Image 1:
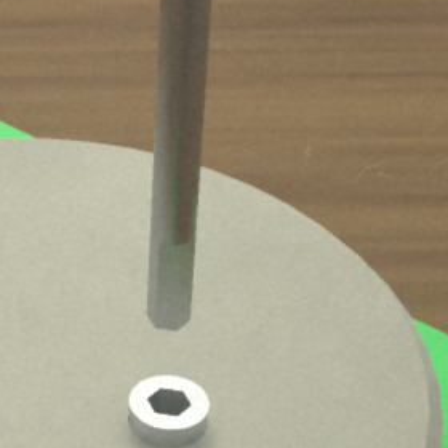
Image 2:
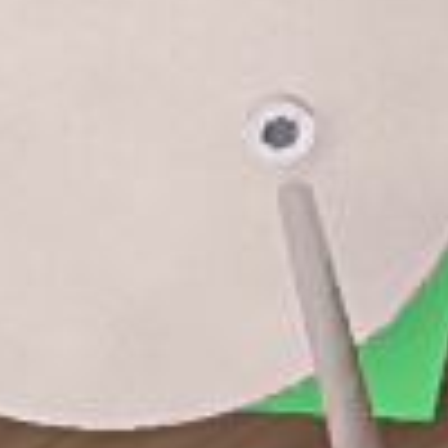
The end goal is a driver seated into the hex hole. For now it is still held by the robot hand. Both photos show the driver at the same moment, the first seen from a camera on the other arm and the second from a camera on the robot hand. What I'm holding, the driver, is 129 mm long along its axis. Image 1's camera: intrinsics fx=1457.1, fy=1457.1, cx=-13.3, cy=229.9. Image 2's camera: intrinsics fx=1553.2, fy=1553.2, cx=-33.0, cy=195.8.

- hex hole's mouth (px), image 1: (169, 401)
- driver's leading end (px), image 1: (168, 319)
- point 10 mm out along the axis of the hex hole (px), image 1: (174, 321)
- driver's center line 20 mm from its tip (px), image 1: (178, 135)
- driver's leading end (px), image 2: (294, 194)
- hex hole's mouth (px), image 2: (280, 133)
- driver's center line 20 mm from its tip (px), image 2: (321, 303)
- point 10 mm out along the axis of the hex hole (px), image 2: (291, 177)
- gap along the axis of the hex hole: 11.2 mm
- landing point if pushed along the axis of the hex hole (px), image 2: (281, 144)
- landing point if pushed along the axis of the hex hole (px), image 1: (162, 410)
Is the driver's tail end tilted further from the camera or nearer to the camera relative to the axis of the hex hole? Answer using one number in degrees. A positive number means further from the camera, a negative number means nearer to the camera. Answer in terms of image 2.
1
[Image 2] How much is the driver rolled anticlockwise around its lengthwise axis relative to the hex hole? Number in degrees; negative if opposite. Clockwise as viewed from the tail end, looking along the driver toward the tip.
1
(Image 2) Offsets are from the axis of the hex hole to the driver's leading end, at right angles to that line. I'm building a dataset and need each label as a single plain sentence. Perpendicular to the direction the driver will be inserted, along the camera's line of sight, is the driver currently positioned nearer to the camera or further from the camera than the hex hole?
It is positioned further from the camera.
